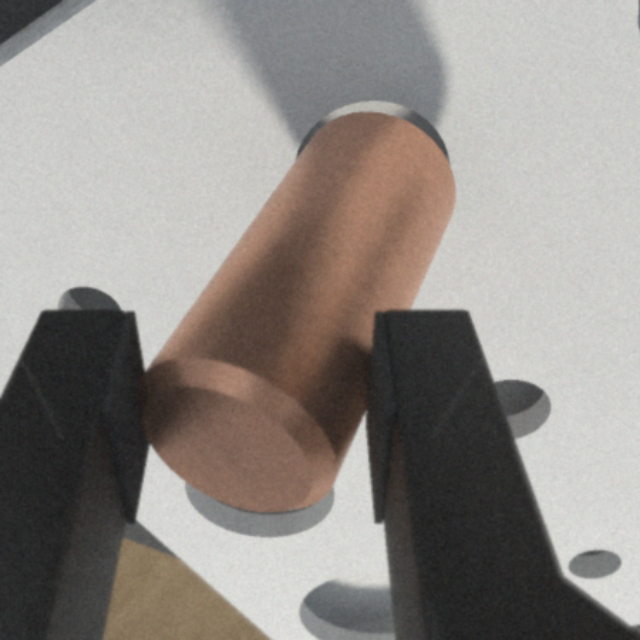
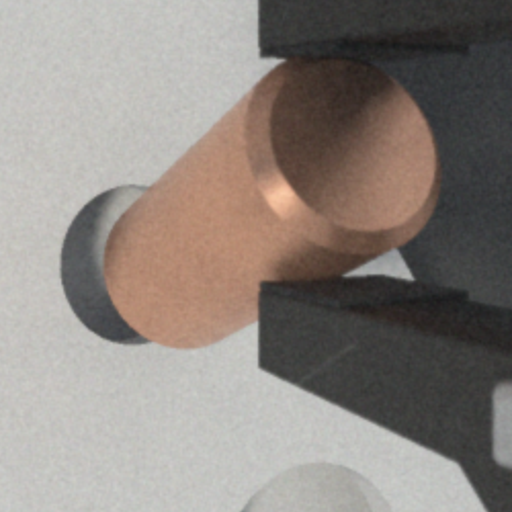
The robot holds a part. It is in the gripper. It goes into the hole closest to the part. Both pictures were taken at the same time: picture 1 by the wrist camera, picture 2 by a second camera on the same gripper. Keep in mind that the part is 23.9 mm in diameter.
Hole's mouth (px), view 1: [371, 176]
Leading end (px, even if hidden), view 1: [380, 180]
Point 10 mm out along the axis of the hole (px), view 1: [371, 209]
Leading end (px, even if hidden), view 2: [174, 273]
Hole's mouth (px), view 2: [134, 264]
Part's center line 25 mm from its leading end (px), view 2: [241, 224]
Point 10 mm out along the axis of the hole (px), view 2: [162, 267]
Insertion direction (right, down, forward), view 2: [-0.36, 0.07, 0.93]
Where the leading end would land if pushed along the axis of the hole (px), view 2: [154, 271]
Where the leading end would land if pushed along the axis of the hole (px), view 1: [380, 157]
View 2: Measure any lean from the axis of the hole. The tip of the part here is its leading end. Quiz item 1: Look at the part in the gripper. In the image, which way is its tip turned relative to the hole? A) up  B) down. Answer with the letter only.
B
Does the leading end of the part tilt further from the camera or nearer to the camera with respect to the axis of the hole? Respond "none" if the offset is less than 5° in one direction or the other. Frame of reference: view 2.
Further
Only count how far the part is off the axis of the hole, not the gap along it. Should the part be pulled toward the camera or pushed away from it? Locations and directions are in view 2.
pulled
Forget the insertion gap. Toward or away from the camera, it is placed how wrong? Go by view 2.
Too far away from the camera
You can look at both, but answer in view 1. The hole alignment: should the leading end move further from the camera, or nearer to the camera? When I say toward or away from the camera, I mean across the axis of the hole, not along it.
Further
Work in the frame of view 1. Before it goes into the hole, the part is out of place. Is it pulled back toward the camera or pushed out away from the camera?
Pulled back
